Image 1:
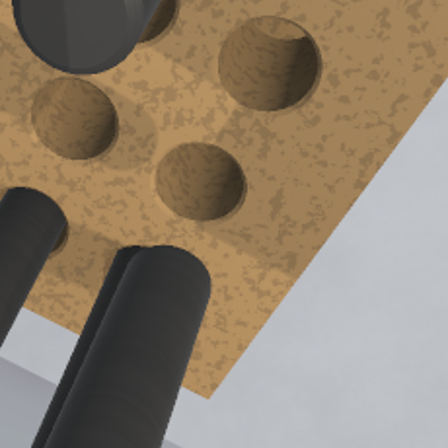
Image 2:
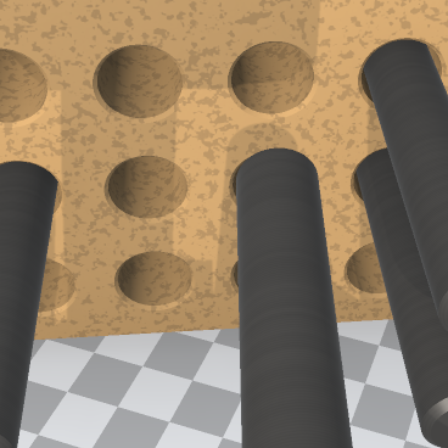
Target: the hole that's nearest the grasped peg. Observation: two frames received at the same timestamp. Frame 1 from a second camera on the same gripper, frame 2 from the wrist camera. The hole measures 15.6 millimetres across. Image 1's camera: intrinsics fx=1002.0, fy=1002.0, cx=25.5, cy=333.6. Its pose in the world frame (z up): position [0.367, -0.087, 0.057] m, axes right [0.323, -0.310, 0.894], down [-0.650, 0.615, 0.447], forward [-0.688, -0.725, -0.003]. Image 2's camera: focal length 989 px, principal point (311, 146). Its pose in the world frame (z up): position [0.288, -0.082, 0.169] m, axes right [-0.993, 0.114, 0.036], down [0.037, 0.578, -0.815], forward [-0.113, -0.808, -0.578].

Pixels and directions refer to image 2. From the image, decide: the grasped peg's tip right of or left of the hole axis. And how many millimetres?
1.8 mm left
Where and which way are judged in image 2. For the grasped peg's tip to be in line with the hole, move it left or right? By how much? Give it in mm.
1.8 mm right
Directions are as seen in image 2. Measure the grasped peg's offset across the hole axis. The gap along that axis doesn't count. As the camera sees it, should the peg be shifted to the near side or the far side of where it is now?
the far side
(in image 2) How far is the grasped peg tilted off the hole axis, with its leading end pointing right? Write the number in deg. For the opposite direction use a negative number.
2.4
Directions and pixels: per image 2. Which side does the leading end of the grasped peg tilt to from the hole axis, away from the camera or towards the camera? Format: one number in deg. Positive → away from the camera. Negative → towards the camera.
-1.0
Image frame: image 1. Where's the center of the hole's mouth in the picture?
(197, 185)
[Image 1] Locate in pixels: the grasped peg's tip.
(169, 278)
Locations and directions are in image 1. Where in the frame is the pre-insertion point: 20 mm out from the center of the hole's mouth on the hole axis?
(174, 248)
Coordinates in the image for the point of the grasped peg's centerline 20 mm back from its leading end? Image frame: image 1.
(139, 356)
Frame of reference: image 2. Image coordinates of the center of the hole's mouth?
(273, 81)
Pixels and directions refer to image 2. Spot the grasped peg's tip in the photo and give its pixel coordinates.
(276, 175)
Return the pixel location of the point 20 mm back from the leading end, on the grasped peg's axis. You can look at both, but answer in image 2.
(283, 261)
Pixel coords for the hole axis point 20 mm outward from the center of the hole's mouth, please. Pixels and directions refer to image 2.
(282, 142)
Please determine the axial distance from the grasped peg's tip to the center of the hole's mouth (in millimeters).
30.0
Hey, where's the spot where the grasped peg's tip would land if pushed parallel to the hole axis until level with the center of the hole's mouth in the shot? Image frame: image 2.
(263, 78)
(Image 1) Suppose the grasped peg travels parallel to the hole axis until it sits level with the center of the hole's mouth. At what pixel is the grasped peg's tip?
(205, 178)
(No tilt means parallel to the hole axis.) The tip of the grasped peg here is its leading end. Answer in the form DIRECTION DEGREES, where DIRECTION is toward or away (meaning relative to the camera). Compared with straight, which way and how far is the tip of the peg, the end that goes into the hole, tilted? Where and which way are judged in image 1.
away 2.4
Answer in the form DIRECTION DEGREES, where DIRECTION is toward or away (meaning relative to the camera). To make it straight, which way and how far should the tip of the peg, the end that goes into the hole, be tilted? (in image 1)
toward 2.4
